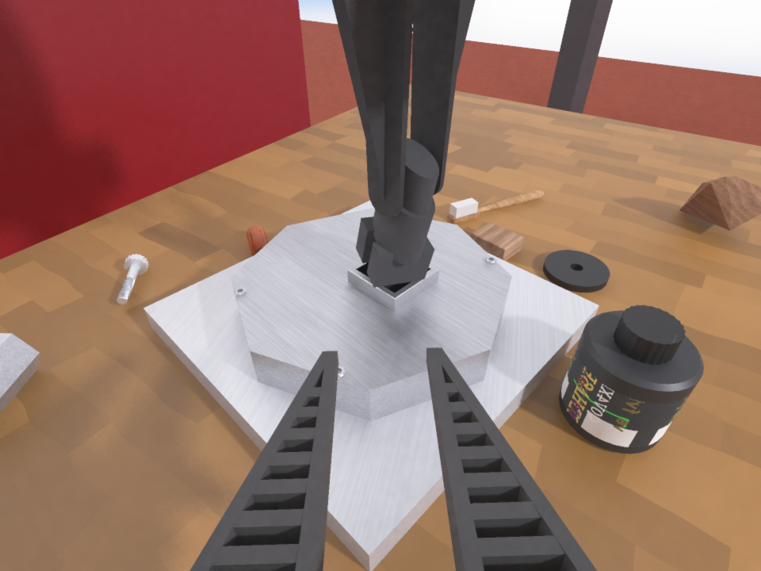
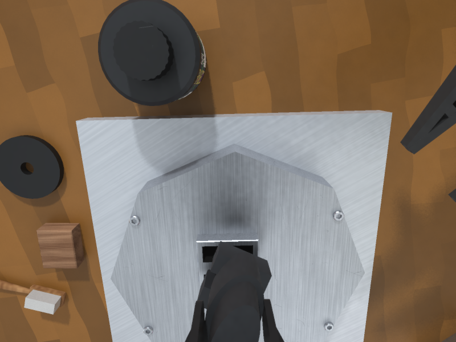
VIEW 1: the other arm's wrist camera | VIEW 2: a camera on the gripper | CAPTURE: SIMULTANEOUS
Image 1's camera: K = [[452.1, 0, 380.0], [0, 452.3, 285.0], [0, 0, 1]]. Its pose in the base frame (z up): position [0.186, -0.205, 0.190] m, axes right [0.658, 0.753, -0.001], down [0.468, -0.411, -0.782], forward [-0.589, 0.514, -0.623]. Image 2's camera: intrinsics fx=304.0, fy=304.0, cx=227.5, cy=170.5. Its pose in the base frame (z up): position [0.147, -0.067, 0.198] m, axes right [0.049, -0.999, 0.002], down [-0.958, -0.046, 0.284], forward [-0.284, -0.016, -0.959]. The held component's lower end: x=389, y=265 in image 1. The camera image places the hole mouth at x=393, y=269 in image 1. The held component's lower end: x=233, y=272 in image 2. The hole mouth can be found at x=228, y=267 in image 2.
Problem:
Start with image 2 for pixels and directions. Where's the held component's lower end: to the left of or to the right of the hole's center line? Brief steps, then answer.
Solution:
Leading end at x=233, y=272, hole at x=228, y=267
Gap along the axis ≈ 4.1 mm
Pushed straight in, it lands at x=233, y=267
Its miss has a component of 5.5 px to the right
Scale that way ≈ 1.75 px/mm
Offset = 5.5 / 1.75 = 3.1 mm
So: right

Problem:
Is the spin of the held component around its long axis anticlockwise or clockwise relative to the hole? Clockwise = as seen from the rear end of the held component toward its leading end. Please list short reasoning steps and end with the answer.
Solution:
Across its leading end, its midline runs from x=211, y=263 to x=255, y=281
Matched to the hole, that would run from x=209, y=272 to x=257, y=272
So it's rolled about 24° clockwise
So: clockwise

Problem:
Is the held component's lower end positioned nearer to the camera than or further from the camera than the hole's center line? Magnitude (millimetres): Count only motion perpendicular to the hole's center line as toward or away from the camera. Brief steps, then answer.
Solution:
Image 2: leading end at x=233, y=272, hole at x=228, y=267
Image 1: leading end at x=389, y=265, hole at x=393, y=269
Let g be the gap along the axis, d the offset away from image 2's camera, and s the offset to the right in image 2
s ≈ 3.2 mm
In image 2 it looks 2.4 mm out along the axis: 0.56 g + 0.83 d - 0.01 s = 2.4
In image 1 it looks 2.0 mm out along the axis: 0.8 g + 0.41 d - 0.43 s = 2.0
Solving: g = 4.2 mm, d = 0.1 mm
So: further, 0.1 mm

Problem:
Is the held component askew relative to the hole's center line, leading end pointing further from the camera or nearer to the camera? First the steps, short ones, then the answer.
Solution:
If it were straight, the held component would be seen about 35° from end-on
It's seen about 22° from end-on
Its rear end leans 35 - 22 = 13° nearer to the camera, so its leading end points further from the camera
So: further

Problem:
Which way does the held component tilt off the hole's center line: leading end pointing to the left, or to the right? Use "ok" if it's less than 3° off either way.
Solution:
ok

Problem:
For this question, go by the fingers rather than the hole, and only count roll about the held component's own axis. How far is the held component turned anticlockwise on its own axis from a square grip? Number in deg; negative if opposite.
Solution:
-24

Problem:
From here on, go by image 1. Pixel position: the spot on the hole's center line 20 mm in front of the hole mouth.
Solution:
x=394, y=237

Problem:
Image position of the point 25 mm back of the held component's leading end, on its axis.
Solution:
x=398, y=228

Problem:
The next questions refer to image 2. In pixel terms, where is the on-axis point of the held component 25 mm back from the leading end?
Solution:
x=233, y=293

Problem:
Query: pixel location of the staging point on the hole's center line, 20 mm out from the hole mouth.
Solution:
x=228, y=291

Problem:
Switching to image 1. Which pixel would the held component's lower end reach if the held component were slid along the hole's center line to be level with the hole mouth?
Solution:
x=389, y=271

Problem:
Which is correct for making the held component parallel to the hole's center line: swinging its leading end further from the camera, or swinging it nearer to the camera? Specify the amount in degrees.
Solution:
nearer, 8°

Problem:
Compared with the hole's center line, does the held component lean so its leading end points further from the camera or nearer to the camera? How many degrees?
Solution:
further, 8°
